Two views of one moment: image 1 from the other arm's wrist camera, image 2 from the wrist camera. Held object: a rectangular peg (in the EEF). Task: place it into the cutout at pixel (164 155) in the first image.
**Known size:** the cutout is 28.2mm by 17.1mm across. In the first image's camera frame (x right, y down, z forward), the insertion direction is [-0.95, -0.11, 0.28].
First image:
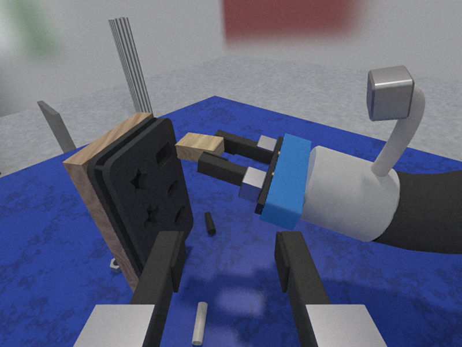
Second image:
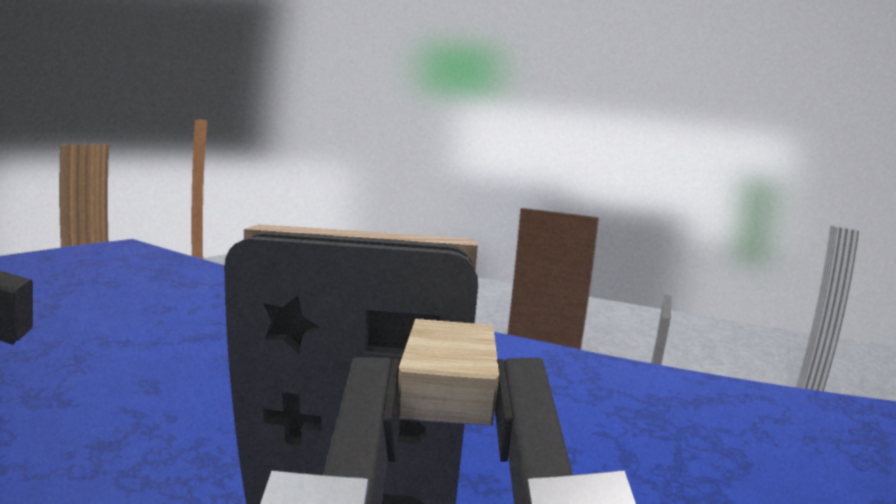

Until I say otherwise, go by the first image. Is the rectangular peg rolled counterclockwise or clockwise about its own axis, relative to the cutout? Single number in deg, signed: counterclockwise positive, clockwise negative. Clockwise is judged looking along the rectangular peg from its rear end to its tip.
1

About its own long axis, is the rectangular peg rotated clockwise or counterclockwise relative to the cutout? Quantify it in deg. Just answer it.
counterclockwise, 1°

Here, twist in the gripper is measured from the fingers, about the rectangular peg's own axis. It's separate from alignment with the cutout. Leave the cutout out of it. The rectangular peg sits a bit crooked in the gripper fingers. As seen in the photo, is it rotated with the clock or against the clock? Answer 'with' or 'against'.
with

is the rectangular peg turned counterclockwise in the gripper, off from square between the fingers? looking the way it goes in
no

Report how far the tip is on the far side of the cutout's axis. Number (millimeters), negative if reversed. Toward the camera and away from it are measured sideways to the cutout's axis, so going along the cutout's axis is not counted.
14.9

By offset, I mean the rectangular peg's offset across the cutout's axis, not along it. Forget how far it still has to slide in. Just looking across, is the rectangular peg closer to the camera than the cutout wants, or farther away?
farther away

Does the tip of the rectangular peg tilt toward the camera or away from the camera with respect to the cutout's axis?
away

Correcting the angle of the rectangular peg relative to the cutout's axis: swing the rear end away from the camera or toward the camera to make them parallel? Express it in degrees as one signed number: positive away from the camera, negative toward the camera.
2

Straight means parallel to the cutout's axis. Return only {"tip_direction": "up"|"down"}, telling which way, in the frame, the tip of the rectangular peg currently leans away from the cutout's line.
{"tip_direction": "up"}

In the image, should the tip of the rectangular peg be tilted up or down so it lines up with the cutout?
down
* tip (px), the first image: (182, 145)
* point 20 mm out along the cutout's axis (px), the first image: (181, 157)
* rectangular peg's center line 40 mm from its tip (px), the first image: (216, 150)
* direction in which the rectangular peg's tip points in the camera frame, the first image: [-0.93, -0.17, 0.31]
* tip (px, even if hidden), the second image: (452, 342)
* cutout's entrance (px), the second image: (401, 334)
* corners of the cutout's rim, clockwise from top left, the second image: (366, 311), (439, 316), (436, 357), (365, 351)
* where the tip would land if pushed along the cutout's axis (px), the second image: (451, 331)
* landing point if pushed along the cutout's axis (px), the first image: (172, 144)

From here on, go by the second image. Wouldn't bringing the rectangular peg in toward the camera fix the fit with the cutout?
No

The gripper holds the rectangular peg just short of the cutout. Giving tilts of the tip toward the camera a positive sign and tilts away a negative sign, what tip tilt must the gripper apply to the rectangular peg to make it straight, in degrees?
-2°

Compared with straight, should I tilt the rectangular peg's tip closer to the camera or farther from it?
Farther from the camera.
